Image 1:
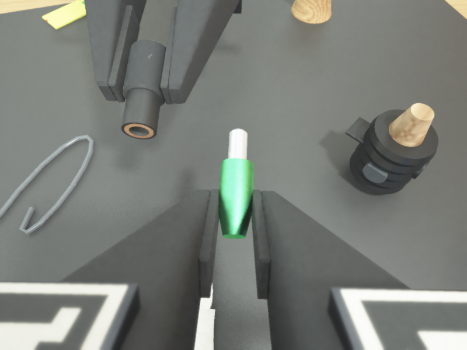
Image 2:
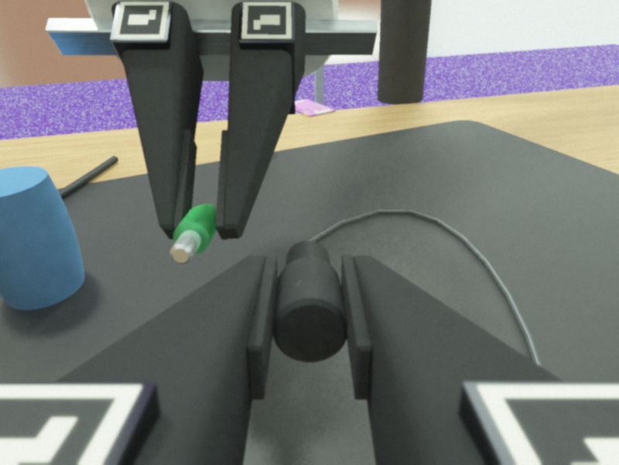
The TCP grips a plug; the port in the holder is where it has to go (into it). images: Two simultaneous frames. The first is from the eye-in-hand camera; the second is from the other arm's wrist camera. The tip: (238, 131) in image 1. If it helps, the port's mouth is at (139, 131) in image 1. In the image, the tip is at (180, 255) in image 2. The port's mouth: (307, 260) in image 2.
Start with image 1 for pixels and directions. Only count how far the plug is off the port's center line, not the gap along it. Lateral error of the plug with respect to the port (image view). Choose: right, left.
Right

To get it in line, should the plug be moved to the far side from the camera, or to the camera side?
To the far side from the camera, 7 mm.

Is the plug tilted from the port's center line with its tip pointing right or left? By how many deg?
Right, 1 deg
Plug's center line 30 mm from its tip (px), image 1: (234, 229)
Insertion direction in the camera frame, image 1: [0.03, -0.93, 0.37]
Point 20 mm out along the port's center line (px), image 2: (306, 231)
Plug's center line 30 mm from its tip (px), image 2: (206, 215)
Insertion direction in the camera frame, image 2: [0.02, 0.36, -0.93]
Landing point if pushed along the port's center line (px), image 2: (180, 255)
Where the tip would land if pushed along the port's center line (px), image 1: (238, 131)

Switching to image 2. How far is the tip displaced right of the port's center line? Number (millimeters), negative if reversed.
-30

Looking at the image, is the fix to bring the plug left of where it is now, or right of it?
The fix is to bring it right.
